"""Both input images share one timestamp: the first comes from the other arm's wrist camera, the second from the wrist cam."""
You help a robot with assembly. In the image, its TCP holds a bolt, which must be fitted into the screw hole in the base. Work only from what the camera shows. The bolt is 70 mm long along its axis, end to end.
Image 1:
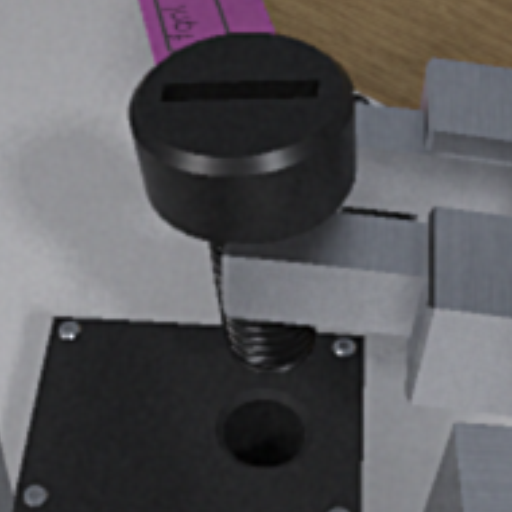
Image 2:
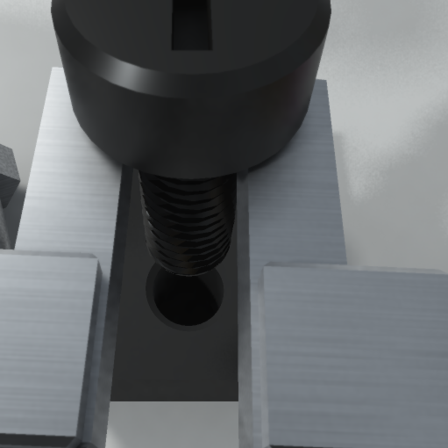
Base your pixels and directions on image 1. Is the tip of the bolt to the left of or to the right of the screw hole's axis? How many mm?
right, 0.5 mm

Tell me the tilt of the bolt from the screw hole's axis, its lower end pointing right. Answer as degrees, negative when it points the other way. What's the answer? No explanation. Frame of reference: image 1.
6

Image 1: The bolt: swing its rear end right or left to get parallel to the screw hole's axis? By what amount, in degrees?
right, 6°

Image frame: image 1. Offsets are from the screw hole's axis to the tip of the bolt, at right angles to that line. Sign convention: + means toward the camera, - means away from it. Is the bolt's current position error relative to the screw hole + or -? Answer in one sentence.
The error is +.

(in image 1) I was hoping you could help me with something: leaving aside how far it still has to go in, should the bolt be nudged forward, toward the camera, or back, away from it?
back

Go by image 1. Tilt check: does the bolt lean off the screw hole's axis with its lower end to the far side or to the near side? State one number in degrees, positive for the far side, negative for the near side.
1
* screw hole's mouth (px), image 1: (264, 428)
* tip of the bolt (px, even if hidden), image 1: (271, 340)
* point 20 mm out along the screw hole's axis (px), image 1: (266, 381)
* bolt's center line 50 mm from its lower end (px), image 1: (250, 175)
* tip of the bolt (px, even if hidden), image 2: (188, 238)
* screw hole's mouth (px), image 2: (188, 287)
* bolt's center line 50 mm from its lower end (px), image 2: (190, 88)
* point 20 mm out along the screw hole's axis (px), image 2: (190, 262)
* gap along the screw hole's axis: 37.2 mm
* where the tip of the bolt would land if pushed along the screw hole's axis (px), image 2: (185, 289)
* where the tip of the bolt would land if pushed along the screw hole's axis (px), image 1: (266, 432)
